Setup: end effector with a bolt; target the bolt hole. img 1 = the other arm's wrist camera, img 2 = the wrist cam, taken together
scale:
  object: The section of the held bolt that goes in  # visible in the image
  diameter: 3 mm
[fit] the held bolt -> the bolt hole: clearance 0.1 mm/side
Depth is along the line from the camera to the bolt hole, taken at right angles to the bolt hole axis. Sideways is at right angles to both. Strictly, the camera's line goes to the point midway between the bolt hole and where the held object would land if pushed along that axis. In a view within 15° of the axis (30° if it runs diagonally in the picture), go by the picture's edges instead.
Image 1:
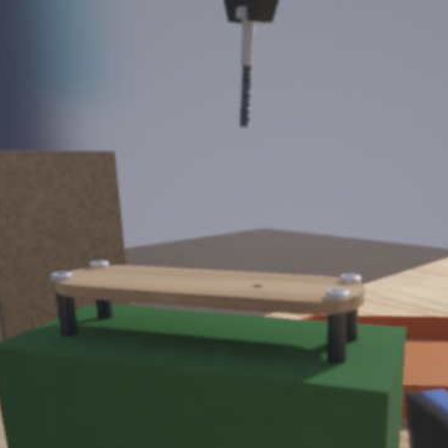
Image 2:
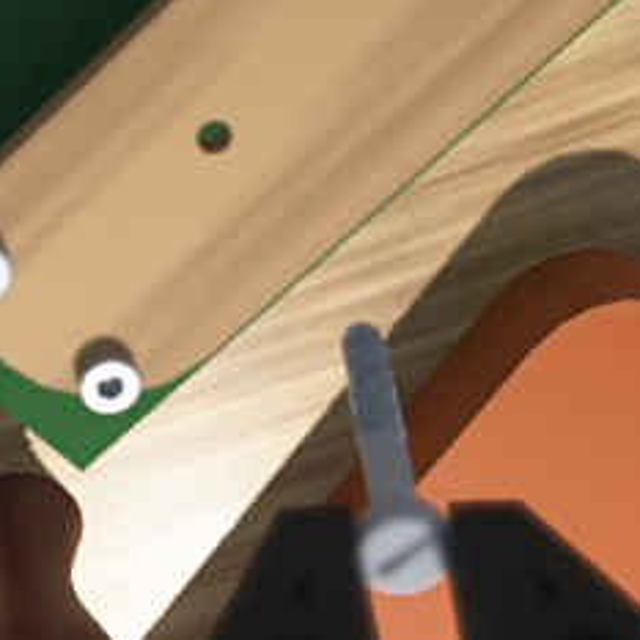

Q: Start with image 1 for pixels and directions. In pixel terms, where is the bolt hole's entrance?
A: (257, 286)
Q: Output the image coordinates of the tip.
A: (244, 127)
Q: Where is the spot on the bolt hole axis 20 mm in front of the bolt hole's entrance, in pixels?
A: (255, 212)
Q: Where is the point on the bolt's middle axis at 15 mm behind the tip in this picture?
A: (246, 62)
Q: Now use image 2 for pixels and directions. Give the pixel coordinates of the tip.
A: (361, 339)
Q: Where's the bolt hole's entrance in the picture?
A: (214, 137)
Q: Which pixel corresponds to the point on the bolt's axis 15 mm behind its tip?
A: (383, 451)
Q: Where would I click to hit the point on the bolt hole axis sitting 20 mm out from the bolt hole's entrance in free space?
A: (260, 229)
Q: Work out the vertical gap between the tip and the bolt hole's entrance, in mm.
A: 41
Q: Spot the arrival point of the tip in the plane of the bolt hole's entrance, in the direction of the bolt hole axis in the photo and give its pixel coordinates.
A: (244, 125)
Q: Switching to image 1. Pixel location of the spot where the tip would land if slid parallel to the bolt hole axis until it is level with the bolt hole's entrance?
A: (249, 284)
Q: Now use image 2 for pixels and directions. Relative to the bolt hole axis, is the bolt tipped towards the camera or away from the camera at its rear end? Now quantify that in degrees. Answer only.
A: 4.3° towards
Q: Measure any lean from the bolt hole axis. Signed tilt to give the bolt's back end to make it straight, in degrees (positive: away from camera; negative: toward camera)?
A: +4.3°
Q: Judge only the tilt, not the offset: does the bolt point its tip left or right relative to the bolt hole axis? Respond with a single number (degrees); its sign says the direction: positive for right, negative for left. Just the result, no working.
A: 8.4
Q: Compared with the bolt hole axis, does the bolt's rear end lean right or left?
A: left
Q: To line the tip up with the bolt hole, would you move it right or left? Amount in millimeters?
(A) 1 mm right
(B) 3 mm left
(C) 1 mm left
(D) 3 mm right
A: B
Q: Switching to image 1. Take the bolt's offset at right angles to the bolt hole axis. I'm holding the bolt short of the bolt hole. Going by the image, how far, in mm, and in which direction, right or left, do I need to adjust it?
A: 2 mm, right
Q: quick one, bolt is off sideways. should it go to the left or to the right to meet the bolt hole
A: to the right
